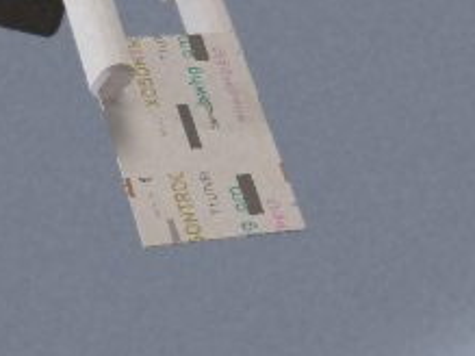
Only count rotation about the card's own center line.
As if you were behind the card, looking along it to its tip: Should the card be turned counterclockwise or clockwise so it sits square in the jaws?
Counterclockwise
